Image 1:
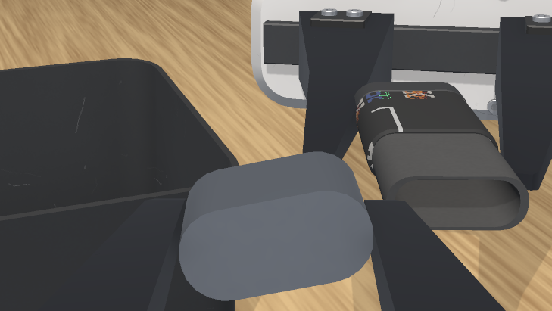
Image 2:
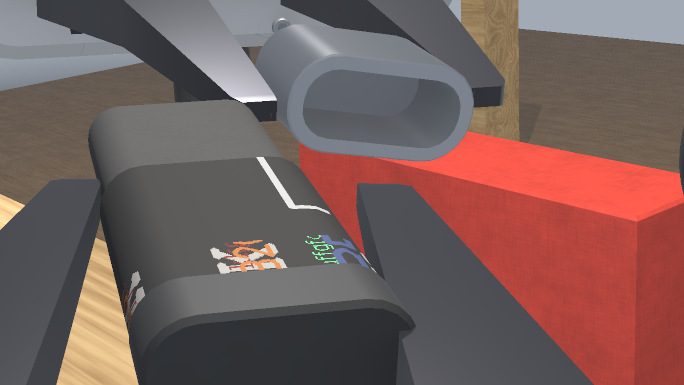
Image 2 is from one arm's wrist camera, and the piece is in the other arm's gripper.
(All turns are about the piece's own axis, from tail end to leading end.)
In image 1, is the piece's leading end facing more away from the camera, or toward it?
away
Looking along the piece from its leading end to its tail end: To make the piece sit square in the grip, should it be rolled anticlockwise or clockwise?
anticlockwise
